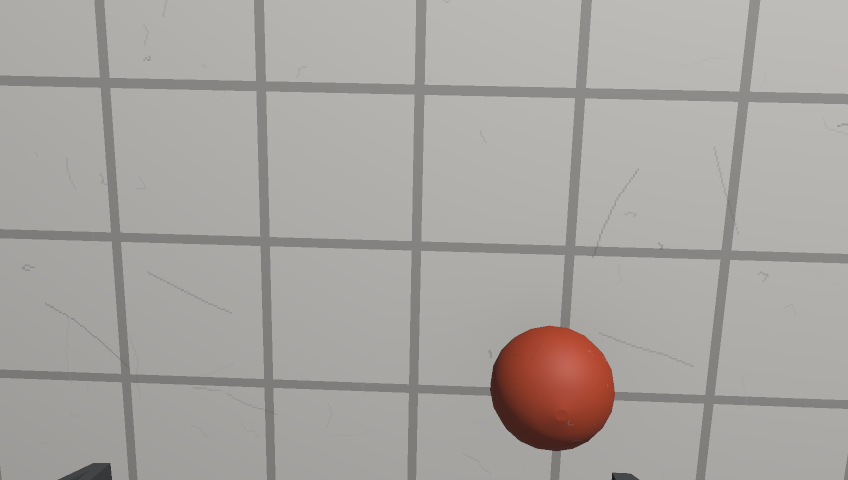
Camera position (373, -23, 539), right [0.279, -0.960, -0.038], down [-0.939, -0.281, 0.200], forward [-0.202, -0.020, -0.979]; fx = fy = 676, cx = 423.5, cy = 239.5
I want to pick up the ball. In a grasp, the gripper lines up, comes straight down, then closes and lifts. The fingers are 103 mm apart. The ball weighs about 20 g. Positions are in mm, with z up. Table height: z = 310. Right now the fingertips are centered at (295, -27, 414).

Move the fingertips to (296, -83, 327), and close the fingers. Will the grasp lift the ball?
Yes.

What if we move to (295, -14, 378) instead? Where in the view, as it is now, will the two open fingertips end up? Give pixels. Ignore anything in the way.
(131, 387) and (530, 393)

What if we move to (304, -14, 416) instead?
(51, 420) and (564, 429)

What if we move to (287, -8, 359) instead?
(136, 380) and (493, 385)
